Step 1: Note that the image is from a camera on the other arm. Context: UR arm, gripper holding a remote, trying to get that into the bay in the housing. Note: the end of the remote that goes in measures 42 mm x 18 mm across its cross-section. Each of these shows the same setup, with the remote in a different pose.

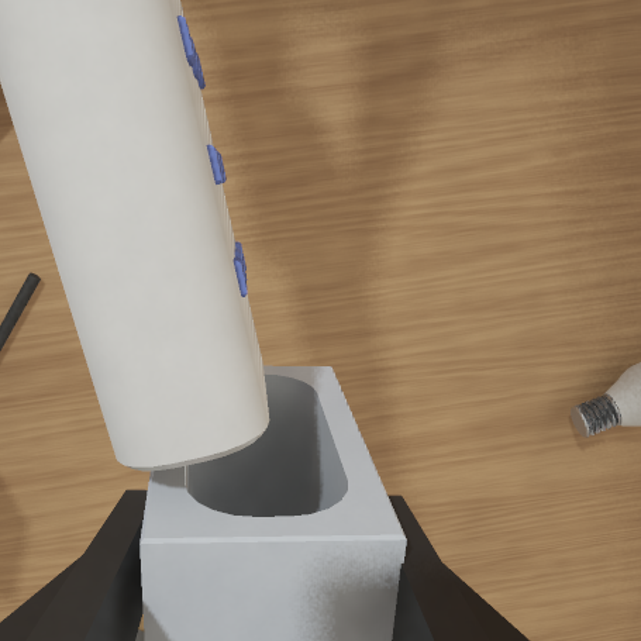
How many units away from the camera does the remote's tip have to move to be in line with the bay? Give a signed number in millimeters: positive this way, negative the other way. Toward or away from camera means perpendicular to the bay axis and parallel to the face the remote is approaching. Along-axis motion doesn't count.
2
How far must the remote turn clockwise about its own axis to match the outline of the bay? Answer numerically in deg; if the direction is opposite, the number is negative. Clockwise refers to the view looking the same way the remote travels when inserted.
-2
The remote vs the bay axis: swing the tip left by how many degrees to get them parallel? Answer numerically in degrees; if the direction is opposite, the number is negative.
14
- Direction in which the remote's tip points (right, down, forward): [0.22, 0.92, 0.32]
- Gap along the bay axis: 4 mm

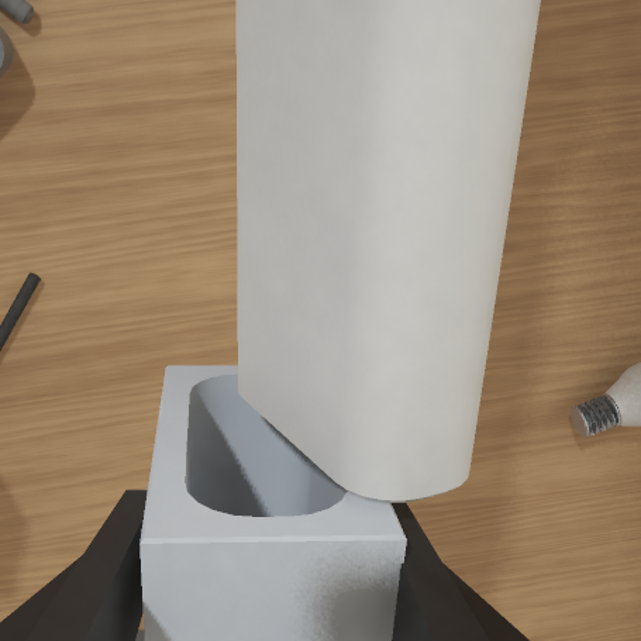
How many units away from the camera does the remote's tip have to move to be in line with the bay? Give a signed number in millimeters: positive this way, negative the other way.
-2
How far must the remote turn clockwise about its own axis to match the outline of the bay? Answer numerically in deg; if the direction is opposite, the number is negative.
21
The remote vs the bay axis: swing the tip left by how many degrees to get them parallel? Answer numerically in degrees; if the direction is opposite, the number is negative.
1
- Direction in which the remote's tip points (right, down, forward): [-0.01, 0.90, 0.43]
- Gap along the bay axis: 0 mm

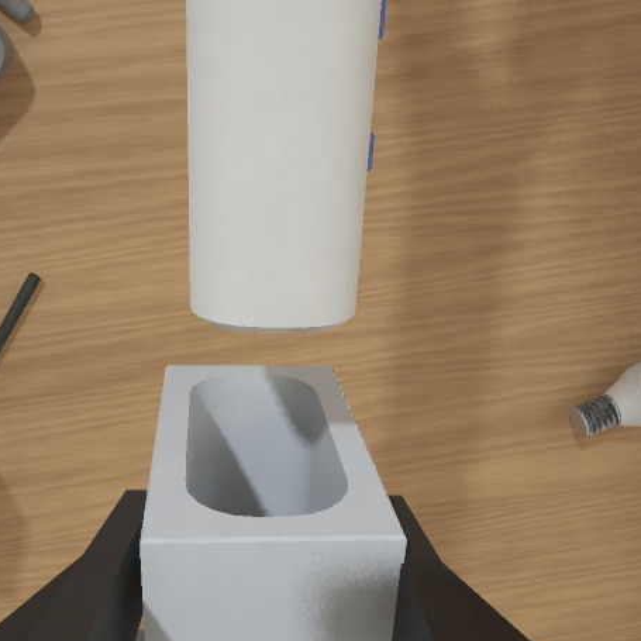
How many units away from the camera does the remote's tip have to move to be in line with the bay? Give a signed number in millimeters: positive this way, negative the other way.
0
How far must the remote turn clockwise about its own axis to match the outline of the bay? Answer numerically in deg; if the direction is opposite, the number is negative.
0
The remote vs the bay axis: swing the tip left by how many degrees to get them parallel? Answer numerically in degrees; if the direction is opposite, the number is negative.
0
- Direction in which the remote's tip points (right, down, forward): [-0.03, 0.91, 0.42]
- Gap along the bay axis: 21 mm

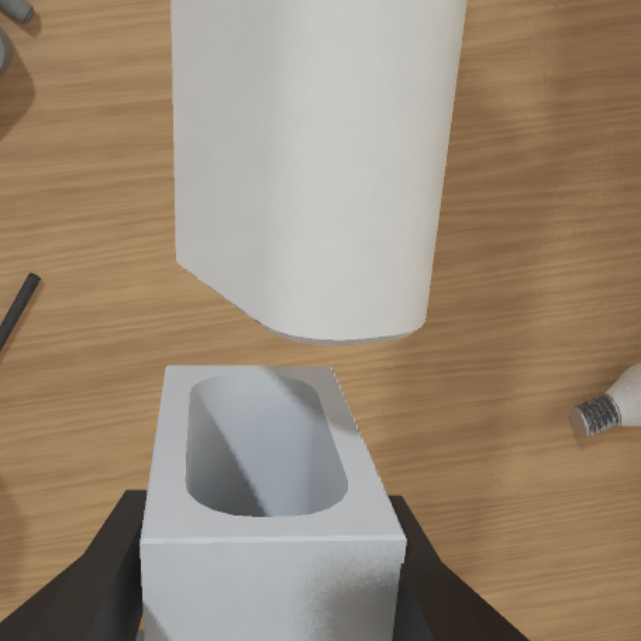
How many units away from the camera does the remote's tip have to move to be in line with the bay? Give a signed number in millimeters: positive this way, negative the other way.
5
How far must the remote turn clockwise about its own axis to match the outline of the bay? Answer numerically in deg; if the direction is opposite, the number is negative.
20
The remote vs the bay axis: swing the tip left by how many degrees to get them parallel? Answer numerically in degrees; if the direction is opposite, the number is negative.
0
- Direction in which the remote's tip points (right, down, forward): [-0.03, 0.91, 0.42]
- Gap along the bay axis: 21 mm

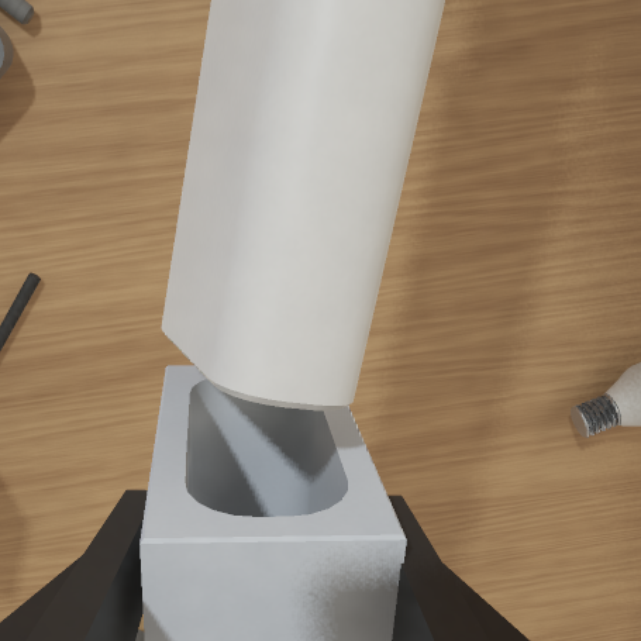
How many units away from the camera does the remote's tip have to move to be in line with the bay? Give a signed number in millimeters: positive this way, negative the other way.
-2
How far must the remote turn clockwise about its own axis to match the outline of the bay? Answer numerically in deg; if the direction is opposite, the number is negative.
14
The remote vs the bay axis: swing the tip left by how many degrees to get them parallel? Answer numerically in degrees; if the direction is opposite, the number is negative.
-9
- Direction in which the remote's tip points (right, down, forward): [-0.19, 0.95, 0.26]
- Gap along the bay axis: 9 mm

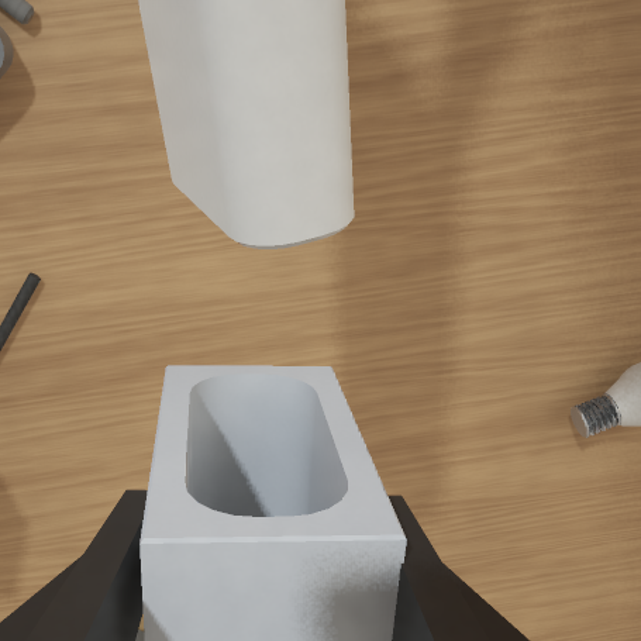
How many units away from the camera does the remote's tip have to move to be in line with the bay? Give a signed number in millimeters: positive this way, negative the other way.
-24
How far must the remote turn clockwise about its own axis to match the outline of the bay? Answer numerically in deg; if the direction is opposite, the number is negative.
17
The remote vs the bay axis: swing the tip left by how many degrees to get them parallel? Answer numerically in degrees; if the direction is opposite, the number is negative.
8
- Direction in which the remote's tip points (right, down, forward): [0.11, 0.80, 0.59]
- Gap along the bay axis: 28 mm

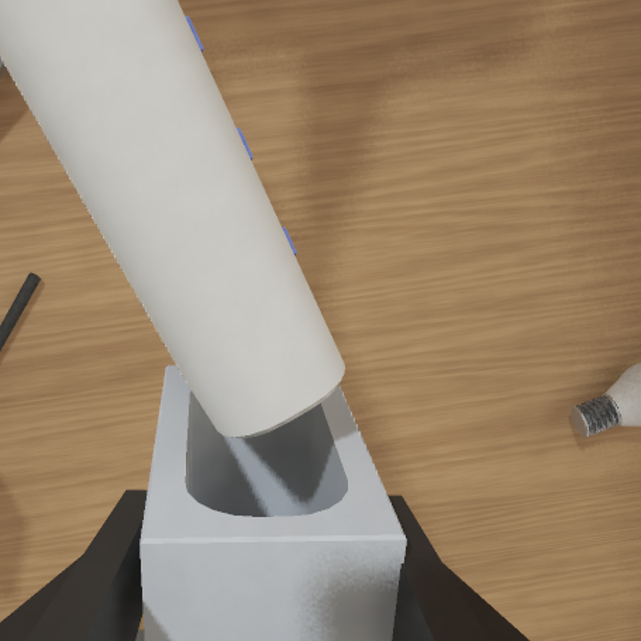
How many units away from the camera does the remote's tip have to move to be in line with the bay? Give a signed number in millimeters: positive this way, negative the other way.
-6
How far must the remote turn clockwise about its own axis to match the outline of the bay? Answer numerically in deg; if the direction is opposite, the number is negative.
13
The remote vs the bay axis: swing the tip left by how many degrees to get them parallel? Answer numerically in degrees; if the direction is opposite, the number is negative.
27
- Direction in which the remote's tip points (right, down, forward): [0.43, 0.81, 0.41]
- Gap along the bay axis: 6 mm

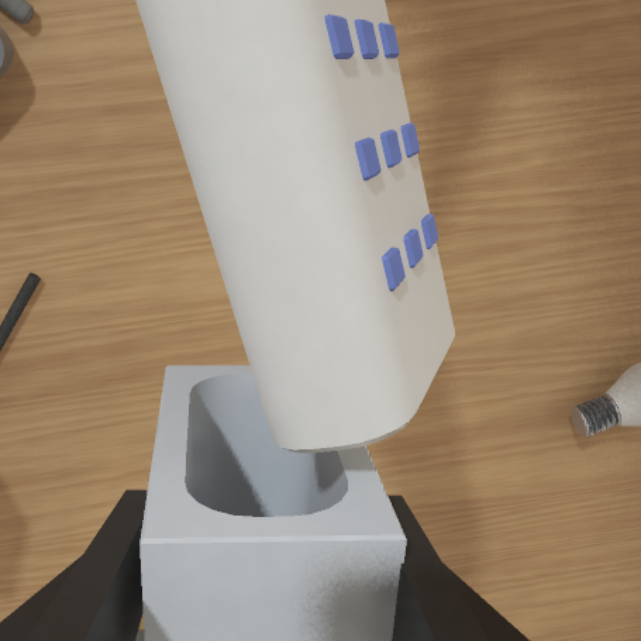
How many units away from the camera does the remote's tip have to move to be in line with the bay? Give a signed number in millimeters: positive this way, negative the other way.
-3
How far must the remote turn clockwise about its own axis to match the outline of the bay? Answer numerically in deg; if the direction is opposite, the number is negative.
-27
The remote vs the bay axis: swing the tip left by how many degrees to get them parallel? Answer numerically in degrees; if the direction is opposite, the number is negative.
19
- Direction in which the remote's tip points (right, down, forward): [0.28, 0.90, 0.32]
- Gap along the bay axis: 7 mm
